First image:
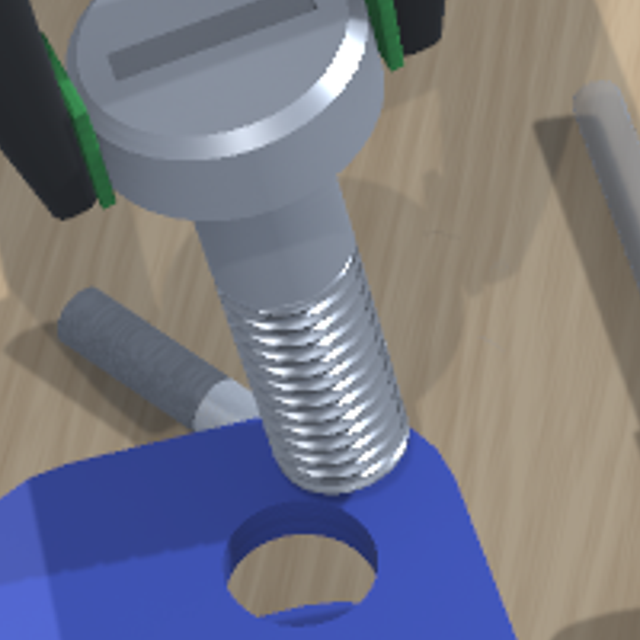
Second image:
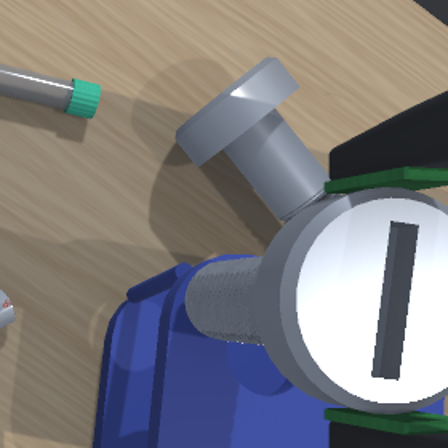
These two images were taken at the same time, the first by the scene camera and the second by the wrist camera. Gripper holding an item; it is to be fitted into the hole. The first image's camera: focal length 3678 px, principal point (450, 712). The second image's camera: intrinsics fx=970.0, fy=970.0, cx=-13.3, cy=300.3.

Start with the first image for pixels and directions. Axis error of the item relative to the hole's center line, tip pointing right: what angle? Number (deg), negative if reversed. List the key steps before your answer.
Tip at (342, 441)
50 mm back along its center line: (267, 205)
If it were straight, that would be at (329, 201)
The difference has a component of 62.6 px left
At about 7.77 px/mm, that's 62.6 / 7.77 = 8.1 mm
Its back end leans asin(8.1 / 50) = 9° that way, so its tip points right
=> 9
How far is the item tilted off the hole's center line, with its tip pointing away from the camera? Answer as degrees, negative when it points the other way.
-1
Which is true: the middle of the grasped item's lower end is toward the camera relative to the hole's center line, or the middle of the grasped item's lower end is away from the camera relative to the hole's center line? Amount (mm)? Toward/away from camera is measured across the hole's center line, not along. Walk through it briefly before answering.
The first image: tip at (342, 441), hole at (300, 562)
The second image: tip at (221, 300), hole at (266, 353)
Let g be the gap along the axis, d the offset away from the first image's camera, and s the offset to the right in the first image
s ≈ 6.9 mm
In the first image it looks 16.6 mm out along the axis: 0.59 g + 0.81 d - 0.01 s = 16.6
In the second image it looks -7.7 mm out along the axis: 0.45 g - 0.76 d + 0.47 s = -7.7
Solving: g = 4.7 mm, d = 17.2 mm
=> Away, 17.2 mm
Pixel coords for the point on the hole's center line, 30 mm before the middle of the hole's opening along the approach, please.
(290, 428)
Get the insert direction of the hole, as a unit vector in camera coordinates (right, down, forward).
[0.01, 0.56, 0.83]
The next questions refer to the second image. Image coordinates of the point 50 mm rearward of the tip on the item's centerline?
(310, 300)
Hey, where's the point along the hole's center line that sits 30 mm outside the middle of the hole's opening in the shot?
(328, 341)
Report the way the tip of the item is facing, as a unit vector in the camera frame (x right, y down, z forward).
[-0.11, 0.00, 0.99]
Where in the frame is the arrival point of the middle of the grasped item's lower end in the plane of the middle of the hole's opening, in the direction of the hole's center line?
(214, 303)
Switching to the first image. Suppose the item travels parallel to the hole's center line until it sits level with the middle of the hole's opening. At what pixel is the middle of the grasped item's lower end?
(343, 461)
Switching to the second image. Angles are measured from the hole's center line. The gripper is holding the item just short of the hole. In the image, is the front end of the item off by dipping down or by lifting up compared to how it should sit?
up
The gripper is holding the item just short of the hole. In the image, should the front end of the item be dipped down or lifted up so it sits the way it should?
down
